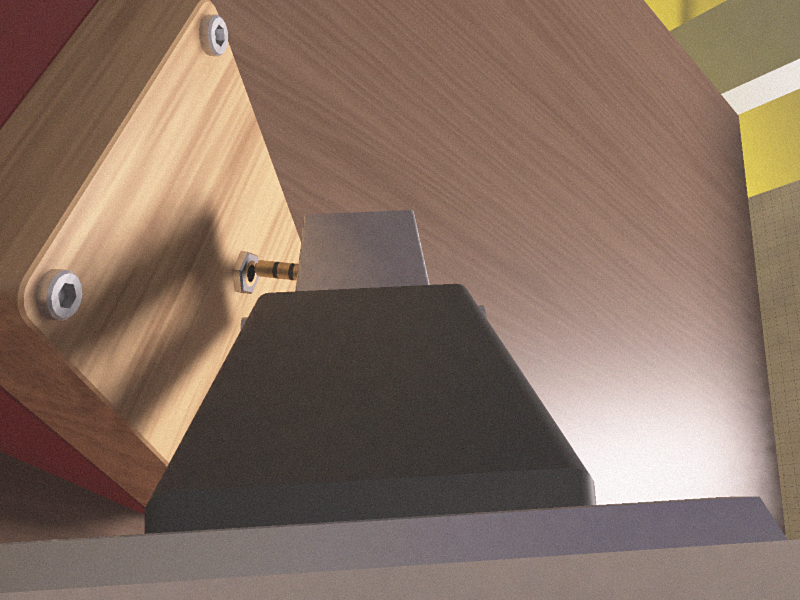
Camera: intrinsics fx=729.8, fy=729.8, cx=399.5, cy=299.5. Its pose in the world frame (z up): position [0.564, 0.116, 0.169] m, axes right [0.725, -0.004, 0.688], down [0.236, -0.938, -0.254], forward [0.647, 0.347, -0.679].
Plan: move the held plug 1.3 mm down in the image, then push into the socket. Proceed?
Yes. It's already straight, so go ahead.
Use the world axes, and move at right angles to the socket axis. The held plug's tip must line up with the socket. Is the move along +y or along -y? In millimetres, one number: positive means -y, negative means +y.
1.3
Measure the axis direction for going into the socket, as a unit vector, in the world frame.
[-0.58, 0.20, -0.79]
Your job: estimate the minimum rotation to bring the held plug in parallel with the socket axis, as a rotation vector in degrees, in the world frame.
[1, 1, 0]
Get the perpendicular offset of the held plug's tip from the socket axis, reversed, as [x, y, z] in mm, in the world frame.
[-0.1, -1.3, -0.3]
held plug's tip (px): (257, 267)
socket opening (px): (251, 273)
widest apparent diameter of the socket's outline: 18 px
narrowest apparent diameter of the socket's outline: 8 px
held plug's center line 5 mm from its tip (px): (279, 270)
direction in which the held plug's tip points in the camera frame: [-0.97, -0.11, 0.24]
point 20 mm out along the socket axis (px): (342, 284)
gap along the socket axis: 1.0 mm
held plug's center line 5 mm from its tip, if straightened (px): (279, 270)
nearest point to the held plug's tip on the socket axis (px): (255, 273)
